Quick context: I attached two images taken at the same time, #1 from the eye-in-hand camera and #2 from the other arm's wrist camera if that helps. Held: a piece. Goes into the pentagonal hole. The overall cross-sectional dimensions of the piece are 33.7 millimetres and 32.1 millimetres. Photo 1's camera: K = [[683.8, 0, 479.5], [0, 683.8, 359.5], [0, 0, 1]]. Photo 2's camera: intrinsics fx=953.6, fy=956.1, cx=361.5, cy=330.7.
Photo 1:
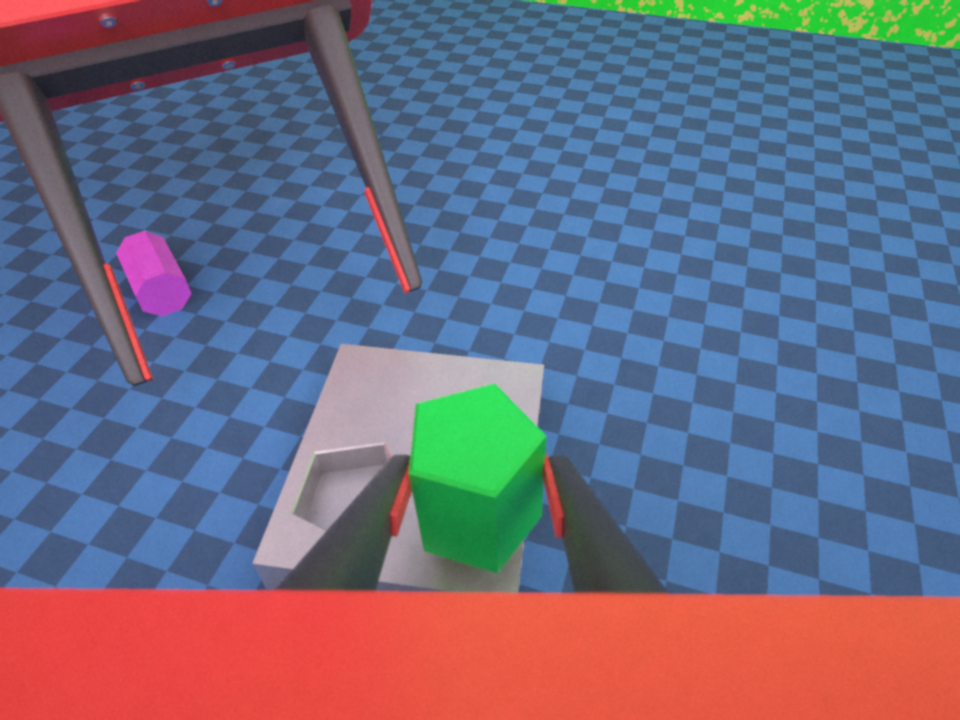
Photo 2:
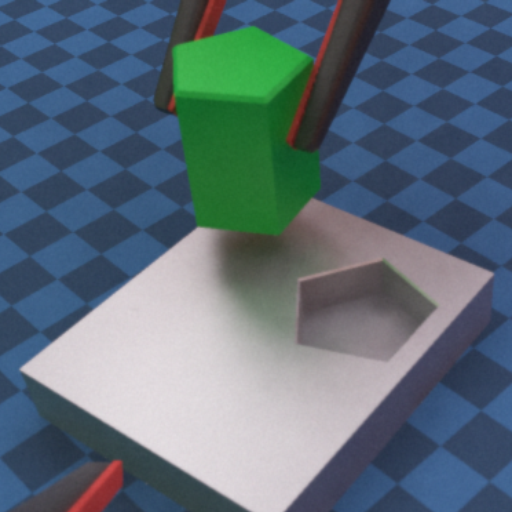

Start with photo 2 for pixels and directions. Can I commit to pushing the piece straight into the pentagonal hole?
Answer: No. Twist the piece 8° clockwise, as seen from its top. Shift the piece 24 mm right and 35 mm closer to the camera. Then slide it straight in.
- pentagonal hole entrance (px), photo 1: (351, 487)
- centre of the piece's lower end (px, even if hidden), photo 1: (477, 518)
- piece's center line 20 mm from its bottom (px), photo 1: (475, 478)
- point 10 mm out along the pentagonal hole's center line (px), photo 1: (346, 469)
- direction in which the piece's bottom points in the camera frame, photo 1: [0.03, 0.68, 0.73]
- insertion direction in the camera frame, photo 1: [0.01, 0.68, 0.73]
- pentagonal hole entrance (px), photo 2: (360, 307)
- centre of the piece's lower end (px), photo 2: (252, 198)
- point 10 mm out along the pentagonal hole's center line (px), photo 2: (358, 276)
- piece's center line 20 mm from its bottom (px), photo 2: (244, 132)
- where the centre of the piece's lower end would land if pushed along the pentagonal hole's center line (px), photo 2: (256, 226)
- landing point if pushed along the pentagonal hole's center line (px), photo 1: (478, 535)
